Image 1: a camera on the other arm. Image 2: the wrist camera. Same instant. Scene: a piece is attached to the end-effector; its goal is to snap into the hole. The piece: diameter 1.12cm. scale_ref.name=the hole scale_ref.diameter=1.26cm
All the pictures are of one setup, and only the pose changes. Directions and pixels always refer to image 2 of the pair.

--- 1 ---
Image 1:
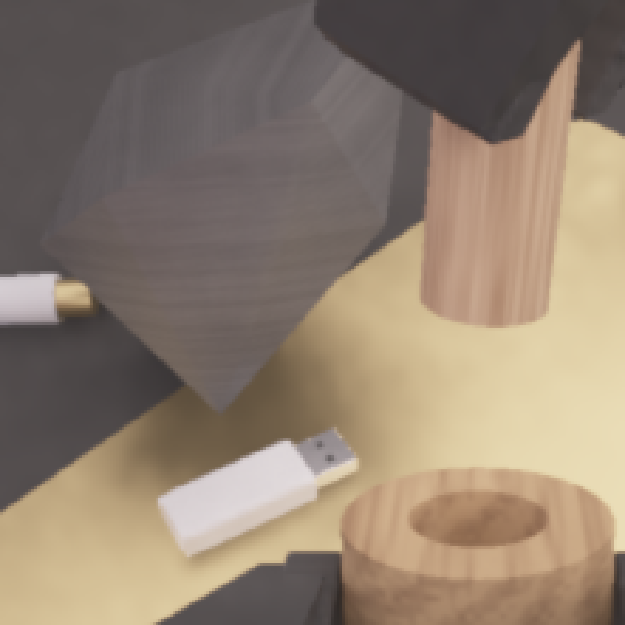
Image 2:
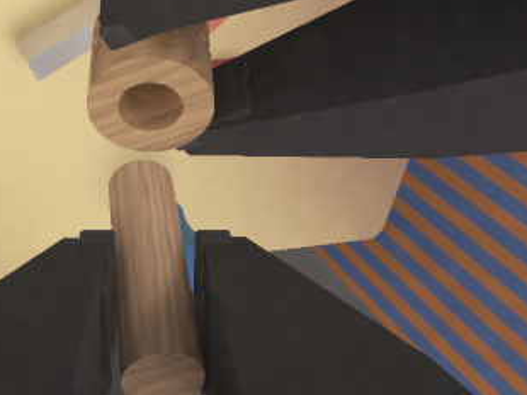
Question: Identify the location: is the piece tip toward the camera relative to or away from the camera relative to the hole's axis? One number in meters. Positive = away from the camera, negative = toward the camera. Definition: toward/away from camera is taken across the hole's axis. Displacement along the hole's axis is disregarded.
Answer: 0.0002
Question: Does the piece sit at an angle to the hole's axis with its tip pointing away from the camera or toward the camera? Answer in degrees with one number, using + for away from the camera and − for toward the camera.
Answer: 8
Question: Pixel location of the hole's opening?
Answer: x=150, y=107
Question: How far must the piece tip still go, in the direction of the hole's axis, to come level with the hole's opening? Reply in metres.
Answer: 0.0197 m

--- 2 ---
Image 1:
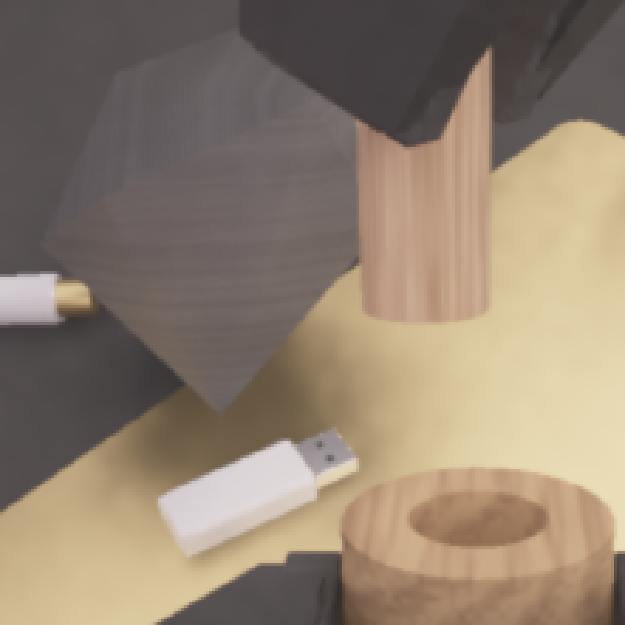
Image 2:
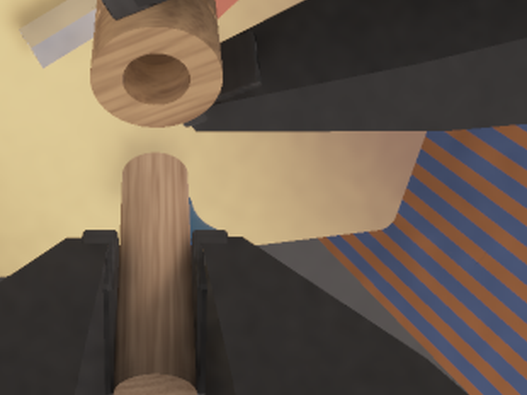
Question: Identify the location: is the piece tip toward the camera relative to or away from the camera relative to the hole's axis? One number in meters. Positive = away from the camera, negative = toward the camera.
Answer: 0.0052
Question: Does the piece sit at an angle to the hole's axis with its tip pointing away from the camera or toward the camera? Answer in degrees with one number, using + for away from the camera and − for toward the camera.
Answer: 0
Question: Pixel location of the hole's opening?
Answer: x=156, y=80
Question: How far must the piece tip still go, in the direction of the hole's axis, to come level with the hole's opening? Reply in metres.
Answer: 0.0189 m

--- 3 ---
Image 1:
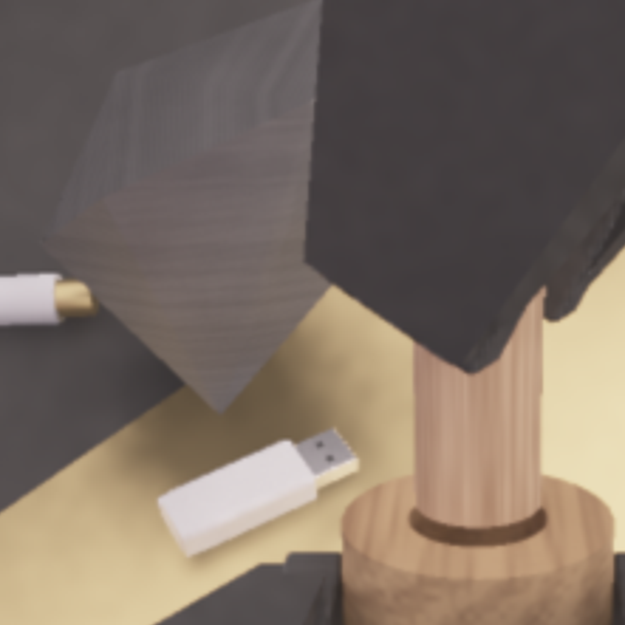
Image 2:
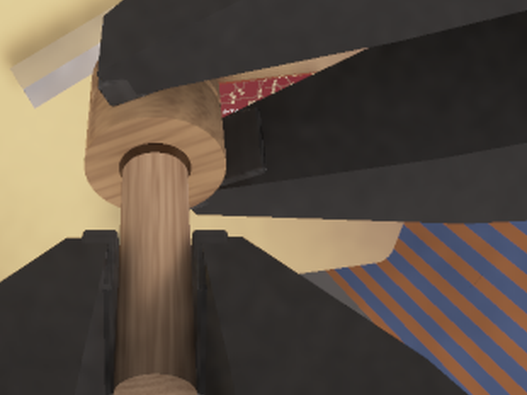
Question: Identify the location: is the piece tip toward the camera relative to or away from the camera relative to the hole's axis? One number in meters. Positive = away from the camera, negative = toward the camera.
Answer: 0.0000
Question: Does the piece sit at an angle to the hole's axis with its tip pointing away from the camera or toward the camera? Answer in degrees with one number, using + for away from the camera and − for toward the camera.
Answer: 0
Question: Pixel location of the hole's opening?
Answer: x=155, y=168
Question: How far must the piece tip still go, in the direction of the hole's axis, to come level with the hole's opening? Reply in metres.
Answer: 0.0016 m
